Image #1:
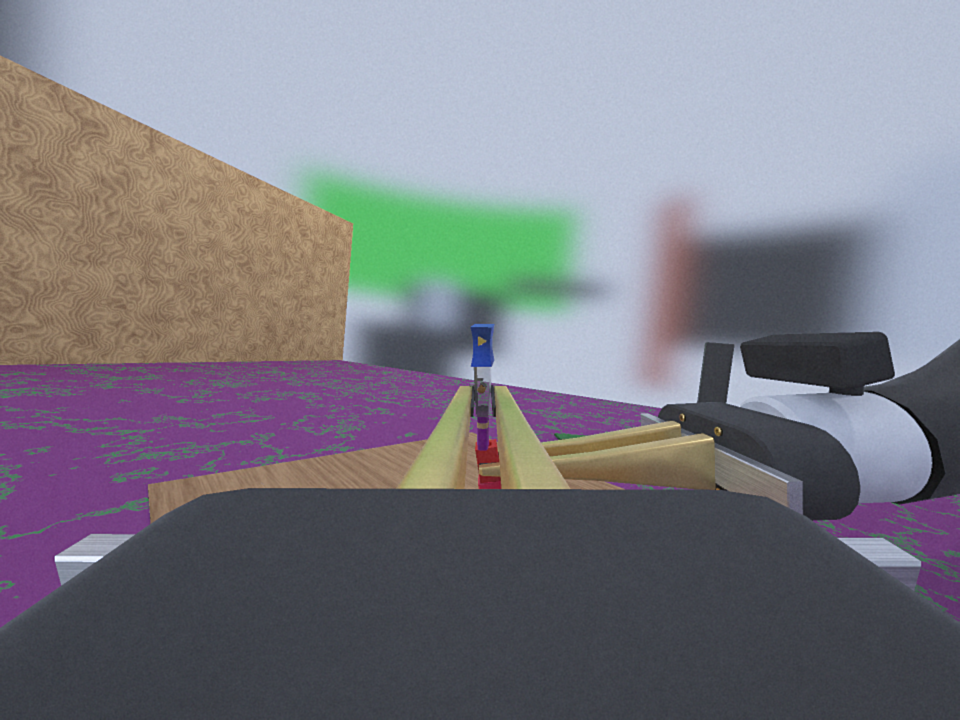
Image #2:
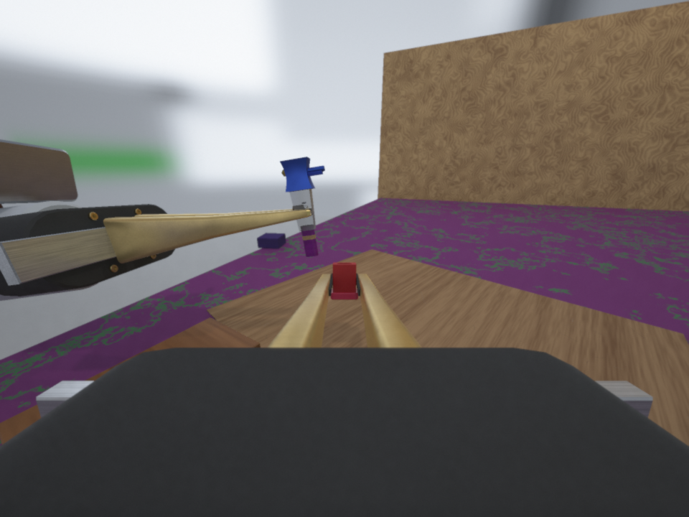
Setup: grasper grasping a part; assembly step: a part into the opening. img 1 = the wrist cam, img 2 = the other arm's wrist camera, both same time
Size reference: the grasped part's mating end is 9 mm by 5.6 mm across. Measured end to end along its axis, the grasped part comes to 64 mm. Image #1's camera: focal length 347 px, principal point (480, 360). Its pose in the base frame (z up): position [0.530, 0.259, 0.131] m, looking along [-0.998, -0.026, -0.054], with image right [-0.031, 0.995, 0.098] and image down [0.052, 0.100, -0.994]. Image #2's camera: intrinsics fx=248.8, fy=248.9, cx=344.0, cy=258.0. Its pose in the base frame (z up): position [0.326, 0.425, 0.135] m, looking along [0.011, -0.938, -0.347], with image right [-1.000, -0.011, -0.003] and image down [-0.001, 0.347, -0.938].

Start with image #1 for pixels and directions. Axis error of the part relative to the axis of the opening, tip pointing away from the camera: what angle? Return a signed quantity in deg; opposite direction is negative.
+9
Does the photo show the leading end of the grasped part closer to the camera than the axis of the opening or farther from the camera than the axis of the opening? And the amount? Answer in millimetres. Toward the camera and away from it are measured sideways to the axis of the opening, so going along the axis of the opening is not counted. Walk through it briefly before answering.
Image #1: tip at (483, 447), opening at (485, 444)
Image #2: tip at (312, 255), opening at (344, 263)
Let g be the gap along the axis, d the offset away from image #1's camera, and s the offset to the right in image #1
s ≈ -1.8 mm
In image #1 it looks -1.2 mm out along the axis: 0.96 g + 0.28 d = -1.2
In image #2 it looks -22.6 mm across the axis (right is positive): 1.0 d + 0.05 s = -22.6
Solving: g = 5.3 mm, d = -22.5 mm
Answer: Closer, 22.5 mm
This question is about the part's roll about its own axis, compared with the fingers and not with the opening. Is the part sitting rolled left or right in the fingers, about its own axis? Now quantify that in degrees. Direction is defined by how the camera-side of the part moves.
Left, 6 degrees
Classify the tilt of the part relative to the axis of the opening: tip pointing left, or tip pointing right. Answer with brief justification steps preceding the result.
Tip at (483, 447)
50 mm back along its center line: (483, 353)
If it were straight, that would be at (468, 353)
The difference has a component of 14.6 px right
At about 1.97 px/mm, that's 14.6 / 1.97 = 7.4 mm
Its tail end leans asin(7.4 / 50) = 9° that way, so its tip points left
Answer: Left
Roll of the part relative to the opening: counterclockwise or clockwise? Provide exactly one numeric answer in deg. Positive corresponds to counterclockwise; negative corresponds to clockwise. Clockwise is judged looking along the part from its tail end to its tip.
-6
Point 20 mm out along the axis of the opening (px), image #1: (480, 411)
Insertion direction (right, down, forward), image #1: [0.16, 0.99, 0.05]
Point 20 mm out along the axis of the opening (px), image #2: (344, 234)
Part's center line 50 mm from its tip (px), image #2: (299, 182)
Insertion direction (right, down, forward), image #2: [0.00, 1.00, 0.10]
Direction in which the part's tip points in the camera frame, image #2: [0.14, 0.96, 0.25]
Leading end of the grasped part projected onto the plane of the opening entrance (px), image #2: (312, 263)
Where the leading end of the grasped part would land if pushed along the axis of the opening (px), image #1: (484, 457)
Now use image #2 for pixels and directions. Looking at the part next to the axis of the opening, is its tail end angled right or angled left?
Left
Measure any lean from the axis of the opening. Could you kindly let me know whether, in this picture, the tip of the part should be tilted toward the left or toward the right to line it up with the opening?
The tip should be tilted toward the left.
